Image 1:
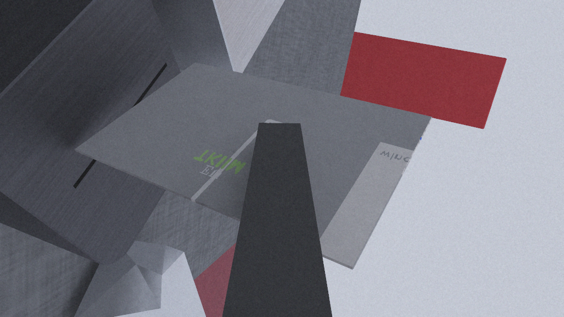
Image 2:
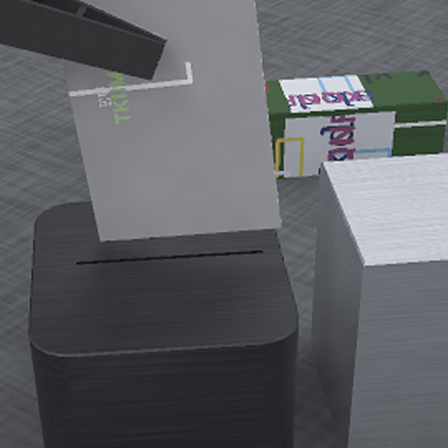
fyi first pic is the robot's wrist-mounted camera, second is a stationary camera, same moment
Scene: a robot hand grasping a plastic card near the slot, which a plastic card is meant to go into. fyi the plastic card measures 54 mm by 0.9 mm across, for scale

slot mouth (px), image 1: (124,119)
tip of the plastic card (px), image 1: (142,101)
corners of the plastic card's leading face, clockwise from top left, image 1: (78,146), (192,63), (193,66), (79,148)
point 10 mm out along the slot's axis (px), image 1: (150,126)
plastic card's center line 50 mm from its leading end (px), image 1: (270,140)
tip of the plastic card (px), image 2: (189,234)
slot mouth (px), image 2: (169,257)
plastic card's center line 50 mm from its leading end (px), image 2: (161,64)
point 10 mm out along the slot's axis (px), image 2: (168,227)
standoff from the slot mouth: 4.8 mm
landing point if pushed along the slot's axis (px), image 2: (189,248)
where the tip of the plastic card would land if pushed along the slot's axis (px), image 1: (130,98)
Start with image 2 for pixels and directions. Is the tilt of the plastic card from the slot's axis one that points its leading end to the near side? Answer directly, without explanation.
yes
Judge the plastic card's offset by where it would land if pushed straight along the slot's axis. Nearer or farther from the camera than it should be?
farther
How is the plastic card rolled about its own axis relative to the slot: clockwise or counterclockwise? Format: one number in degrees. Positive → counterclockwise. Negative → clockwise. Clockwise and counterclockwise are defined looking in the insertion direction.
-13
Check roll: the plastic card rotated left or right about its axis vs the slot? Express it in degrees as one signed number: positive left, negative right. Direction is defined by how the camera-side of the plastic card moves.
13
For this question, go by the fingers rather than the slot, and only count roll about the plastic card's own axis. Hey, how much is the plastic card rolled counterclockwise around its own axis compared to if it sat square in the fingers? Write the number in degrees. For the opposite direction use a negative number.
1
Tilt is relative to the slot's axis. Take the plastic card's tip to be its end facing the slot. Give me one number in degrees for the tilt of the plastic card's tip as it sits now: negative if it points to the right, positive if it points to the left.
-7°
